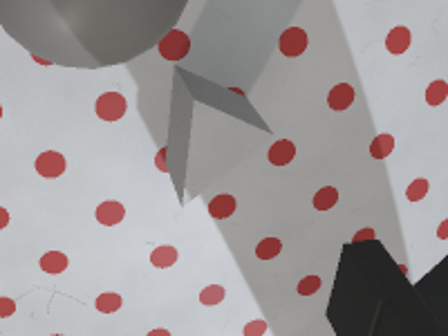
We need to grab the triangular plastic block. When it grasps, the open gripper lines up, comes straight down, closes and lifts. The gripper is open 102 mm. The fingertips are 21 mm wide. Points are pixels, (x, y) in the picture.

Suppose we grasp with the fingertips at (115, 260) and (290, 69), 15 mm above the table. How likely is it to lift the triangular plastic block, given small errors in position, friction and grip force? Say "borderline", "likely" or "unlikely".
borderline
